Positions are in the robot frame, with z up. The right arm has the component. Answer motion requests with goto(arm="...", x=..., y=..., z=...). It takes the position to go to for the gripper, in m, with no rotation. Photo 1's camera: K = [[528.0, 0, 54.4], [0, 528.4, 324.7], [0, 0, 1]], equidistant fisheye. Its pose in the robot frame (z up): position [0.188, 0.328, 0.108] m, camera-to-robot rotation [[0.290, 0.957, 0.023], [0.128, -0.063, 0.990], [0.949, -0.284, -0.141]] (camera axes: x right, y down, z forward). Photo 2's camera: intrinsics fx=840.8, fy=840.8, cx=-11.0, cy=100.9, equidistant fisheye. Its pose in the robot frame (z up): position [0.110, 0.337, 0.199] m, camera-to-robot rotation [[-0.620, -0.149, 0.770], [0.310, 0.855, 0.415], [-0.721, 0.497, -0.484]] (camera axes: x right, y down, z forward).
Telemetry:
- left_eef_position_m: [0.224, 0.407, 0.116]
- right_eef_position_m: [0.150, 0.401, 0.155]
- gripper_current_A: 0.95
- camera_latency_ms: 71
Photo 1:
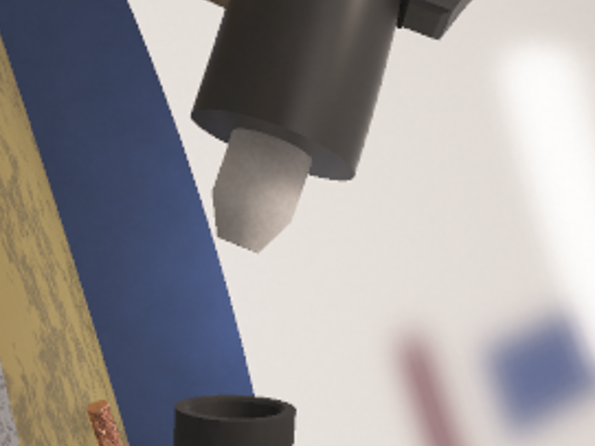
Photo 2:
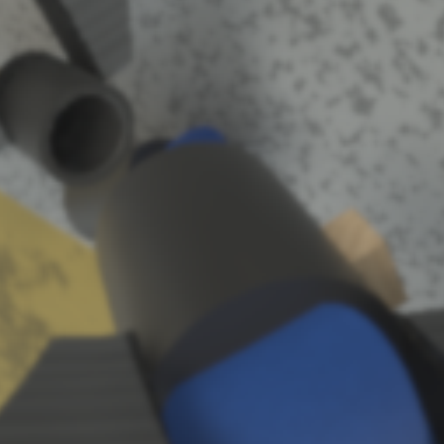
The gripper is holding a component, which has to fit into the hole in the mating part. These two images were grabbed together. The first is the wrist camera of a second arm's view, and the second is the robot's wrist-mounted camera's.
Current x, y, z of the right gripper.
[0.150, 0.401, 0.155]
